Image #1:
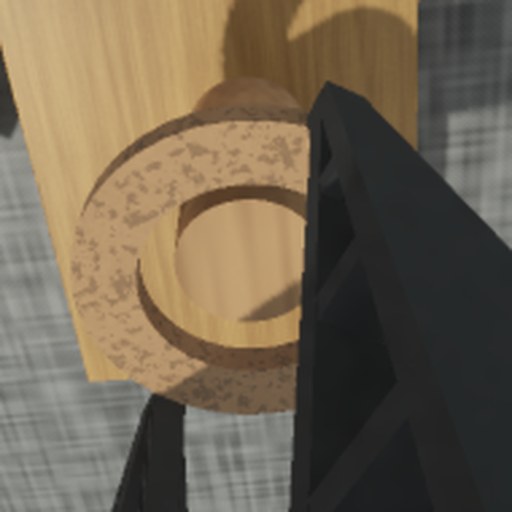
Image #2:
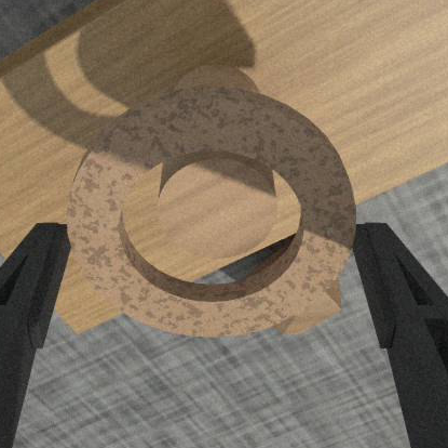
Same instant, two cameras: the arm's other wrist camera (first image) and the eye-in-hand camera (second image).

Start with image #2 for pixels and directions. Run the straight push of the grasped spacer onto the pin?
Yes. It's lined up and straight, so guide it straight on.
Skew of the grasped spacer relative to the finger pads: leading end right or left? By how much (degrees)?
0 degrees
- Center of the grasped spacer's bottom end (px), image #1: (251, 262)
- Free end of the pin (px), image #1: (248, 263)
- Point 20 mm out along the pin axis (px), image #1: (250, 361)
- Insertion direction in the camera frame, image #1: [0.00, -0.55, 0.83]
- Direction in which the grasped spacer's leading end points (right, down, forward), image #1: [0.00, -0.55, 0.84]
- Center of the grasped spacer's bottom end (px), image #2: (211, 215)
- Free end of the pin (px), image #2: (217, 210)
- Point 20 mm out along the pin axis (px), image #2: (218, 287)
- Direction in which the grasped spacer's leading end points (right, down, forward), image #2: [0.00, -0.55, 0.84]
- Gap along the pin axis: 1 mm
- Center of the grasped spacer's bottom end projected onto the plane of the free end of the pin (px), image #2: (211, 211)
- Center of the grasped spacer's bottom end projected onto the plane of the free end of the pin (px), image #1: (251, 257)
